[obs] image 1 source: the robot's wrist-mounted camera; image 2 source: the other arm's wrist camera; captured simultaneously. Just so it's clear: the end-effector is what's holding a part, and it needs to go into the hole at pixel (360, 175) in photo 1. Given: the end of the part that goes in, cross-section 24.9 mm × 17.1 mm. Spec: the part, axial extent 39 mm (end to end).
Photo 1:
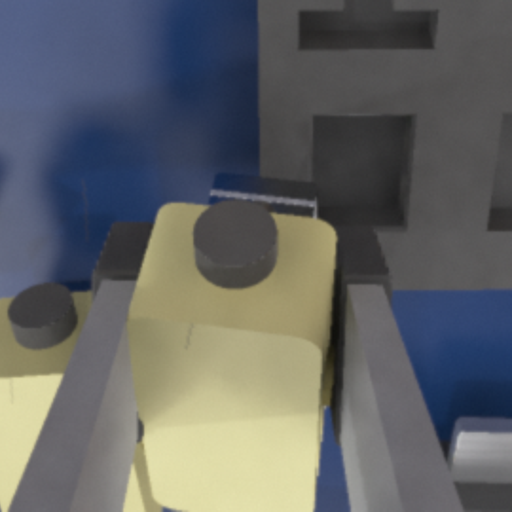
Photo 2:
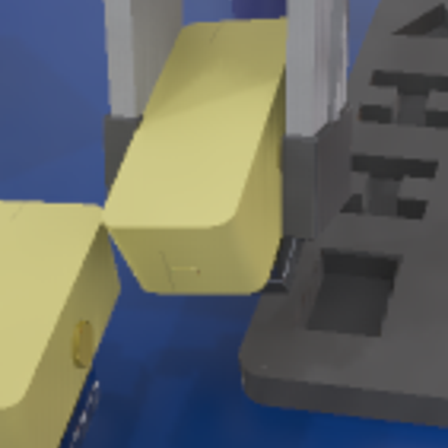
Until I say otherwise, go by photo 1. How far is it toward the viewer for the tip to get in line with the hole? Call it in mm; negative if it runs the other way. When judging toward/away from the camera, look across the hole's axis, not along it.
1
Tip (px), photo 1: (267, 223)
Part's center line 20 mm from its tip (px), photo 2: (236, 185)
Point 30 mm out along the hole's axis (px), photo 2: (341, 178)
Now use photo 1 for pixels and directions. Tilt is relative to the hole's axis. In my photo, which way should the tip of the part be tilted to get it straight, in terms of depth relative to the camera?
Away from the camera
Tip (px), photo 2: (265, 249)
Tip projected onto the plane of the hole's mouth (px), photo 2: (270, 288)
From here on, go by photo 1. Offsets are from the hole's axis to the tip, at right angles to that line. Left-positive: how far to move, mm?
-17 mm
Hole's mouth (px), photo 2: (349, 290)
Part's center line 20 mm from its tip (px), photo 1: (249, 320)
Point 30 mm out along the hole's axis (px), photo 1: (377, 290)
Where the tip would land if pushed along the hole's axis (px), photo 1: (267, 184)
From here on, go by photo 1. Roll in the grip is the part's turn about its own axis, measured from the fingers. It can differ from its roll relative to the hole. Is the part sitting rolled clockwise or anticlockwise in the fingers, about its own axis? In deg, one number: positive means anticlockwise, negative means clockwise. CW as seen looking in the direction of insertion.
2
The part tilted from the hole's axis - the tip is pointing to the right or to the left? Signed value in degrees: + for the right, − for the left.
10
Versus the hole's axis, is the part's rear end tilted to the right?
No
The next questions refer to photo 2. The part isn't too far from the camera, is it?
Yes, it is.
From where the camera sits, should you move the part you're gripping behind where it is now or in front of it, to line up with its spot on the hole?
In front
